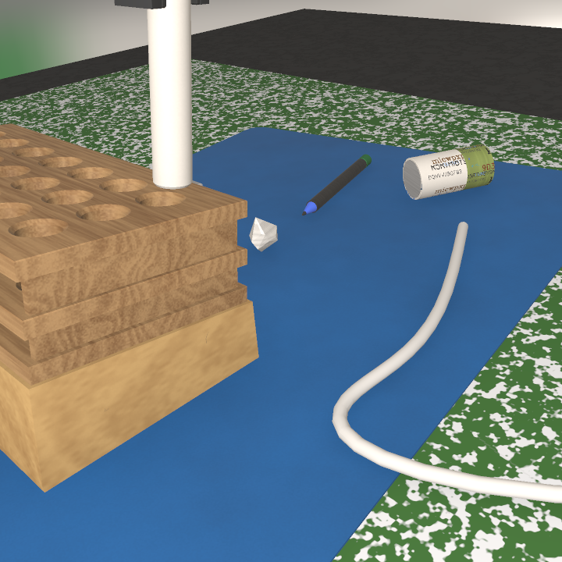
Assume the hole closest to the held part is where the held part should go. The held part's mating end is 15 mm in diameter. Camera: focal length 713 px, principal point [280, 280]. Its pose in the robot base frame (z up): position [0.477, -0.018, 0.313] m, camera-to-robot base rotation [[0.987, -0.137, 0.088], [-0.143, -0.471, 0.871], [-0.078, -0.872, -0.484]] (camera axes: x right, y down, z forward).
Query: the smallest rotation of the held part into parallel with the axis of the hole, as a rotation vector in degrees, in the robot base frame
[-2, -1, 0]
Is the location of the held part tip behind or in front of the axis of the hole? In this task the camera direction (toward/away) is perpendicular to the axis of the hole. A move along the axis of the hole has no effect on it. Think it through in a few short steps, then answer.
Leading end at [172, 183], hole at [160, 198]
Gap along the axis ≈ 6.7 mm
Pushed straight in, it lands at [173, 200]
Its miss has a component of 1.9 px toward the viewer
Scale that way ≈ 0.76 px/mm
Offset = 1.9 / 0.76 = 2.5 mm
Answer: In front
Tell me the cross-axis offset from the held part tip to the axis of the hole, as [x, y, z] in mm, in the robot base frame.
[-4.9, 2.4, 0.3]
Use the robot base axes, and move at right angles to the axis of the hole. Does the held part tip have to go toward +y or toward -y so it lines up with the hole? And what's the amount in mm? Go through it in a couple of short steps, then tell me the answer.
Move to the right ≈ -4.8 mm, along [0.99, 0.01, -0.11]
Move away from the viewer ≈ 2.5 mm, along [-0.02, 1.00, -0.08]
y: -4.8 × 0.01 + 2.5 × 1.0 = 2.5 mm
Answer: +y, 2.5 mm
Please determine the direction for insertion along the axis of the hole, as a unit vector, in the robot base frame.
[-0.11, -0.08, -0.99]
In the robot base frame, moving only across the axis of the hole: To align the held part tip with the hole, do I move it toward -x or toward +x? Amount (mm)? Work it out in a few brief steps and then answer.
Move to the right ≈ -4.8 mm, along [0.99, 0.01, -0.11]
Move away from the viewer ≈ 2.5 mm, along [-0.02, 1.00, -0.08]
x: -4.8 × 0.99 + 2.5 × -0.02 = -4.8 mm
Answer: -x, 4.8 mm
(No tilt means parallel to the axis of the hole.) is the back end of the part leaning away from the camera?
no
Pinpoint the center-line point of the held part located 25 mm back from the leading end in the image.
[171, 118]
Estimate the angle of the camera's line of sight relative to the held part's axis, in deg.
72 degrees
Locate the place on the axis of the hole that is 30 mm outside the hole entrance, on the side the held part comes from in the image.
[156, 120]
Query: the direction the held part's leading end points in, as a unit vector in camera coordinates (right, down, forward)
[-0.04, 0.90, 0.43]
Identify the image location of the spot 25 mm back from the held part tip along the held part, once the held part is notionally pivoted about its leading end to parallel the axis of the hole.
[170, 117]
